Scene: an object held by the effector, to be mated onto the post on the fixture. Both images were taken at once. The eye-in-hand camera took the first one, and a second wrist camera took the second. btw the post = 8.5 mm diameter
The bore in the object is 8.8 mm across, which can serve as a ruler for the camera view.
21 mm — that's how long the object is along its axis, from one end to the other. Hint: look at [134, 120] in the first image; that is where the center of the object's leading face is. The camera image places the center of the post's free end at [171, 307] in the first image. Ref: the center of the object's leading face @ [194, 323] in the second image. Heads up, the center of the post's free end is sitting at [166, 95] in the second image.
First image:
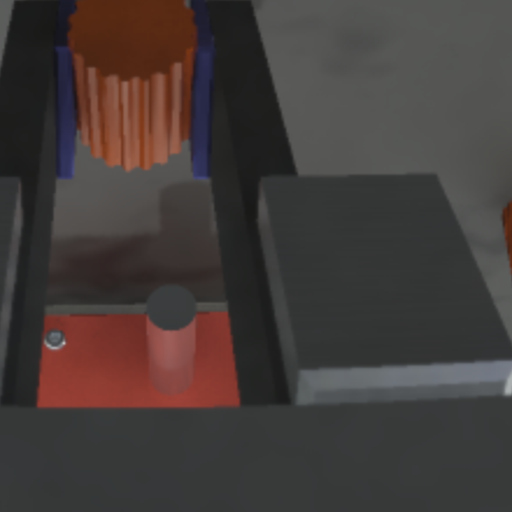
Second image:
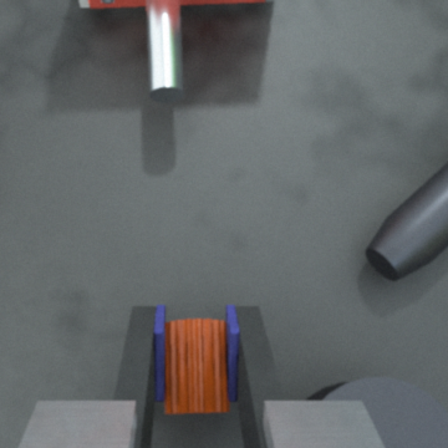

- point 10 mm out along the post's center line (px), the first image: [171, 283]
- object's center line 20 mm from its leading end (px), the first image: [132, 30]
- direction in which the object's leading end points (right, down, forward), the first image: [0.02, 0.60, 0.80]
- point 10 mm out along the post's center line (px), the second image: [168, 133]
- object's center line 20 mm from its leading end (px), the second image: [197, 410]
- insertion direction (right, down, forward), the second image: [-0.04, -0.99, 0.16]
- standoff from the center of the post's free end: 56.3 mm
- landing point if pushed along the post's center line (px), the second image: [185, 98]
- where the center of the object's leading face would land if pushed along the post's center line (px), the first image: [143, 297]
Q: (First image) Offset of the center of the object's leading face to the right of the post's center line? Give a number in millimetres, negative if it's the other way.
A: -4.6
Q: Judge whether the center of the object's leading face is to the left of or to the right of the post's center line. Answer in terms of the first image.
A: left
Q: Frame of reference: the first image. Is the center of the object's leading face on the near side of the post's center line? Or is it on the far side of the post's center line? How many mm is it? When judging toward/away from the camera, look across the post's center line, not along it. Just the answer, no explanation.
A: far side, 2.0 mm
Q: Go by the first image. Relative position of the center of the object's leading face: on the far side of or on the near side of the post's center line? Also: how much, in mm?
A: far side, 2.0 mm
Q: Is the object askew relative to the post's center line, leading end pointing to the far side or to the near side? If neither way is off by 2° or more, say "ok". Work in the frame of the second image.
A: ok
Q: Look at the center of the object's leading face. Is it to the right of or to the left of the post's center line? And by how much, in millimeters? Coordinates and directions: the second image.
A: right, 4.6 mm
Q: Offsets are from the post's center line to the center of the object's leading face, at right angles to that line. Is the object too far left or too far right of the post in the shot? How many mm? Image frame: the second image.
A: Right, 4.6 mm
